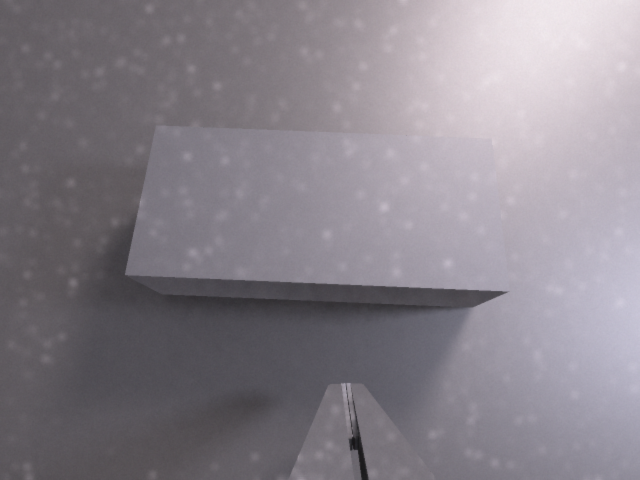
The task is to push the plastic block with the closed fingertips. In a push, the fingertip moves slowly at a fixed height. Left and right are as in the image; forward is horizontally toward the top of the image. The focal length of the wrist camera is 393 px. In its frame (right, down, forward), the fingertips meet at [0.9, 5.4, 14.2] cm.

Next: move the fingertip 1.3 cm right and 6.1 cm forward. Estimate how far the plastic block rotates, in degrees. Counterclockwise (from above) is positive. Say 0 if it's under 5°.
19

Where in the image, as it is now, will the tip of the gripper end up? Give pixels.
[374, 230]

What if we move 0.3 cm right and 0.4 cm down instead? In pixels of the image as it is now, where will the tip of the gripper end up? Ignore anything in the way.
[351, 386]

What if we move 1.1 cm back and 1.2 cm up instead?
[348, 427]

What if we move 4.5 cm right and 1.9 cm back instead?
[475, 447]

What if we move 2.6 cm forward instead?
[344, 317]
